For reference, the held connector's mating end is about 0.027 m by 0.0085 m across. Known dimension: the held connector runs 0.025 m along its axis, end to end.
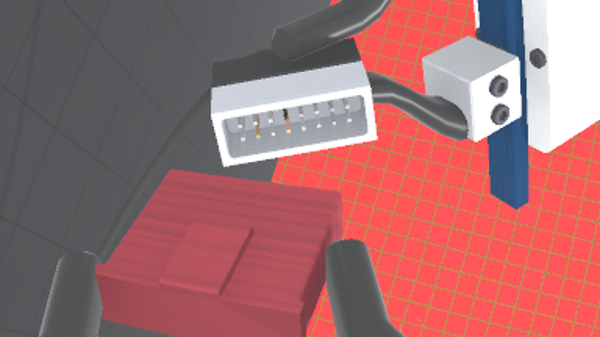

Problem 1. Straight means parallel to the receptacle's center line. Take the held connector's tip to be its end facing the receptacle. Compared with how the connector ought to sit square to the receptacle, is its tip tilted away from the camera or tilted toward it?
Toward it
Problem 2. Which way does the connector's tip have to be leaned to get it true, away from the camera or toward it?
Away
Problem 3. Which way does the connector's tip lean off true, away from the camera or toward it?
Toward
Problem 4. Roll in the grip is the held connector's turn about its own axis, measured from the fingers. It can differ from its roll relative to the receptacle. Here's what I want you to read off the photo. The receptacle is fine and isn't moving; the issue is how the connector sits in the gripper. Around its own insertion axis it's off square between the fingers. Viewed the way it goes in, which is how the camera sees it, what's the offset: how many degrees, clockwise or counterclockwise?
4 degrees counterclockwise
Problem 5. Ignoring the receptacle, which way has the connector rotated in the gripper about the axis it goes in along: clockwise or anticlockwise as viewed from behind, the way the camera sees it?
anticlockwise
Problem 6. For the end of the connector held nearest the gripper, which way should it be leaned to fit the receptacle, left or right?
right
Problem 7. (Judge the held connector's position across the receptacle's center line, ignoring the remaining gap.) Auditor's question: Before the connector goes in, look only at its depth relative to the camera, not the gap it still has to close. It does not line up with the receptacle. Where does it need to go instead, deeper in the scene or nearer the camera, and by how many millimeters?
Deeper in the scene, 7.8 mm
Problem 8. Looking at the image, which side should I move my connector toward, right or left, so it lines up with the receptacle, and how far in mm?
Right, 7.9 mm
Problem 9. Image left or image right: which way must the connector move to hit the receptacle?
Image right
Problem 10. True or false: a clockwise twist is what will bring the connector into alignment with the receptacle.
False
